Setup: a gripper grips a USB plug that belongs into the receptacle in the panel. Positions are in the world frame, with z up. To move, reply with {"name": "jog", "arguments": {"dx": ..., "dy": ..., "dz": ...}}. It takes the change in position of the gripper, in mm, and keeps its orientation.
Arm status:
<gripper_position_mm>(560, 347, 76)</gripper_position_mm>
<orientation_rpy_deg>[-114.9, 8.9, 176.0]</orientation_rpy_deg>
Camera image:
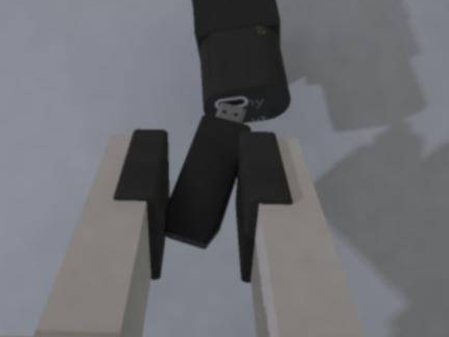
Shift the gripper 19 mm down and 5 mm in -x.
{"name": "jog", "arguments": {"dx": -5, "dy": 0, "dz": -19}}

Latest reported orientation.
[-114.9, 8.9, 176.0]
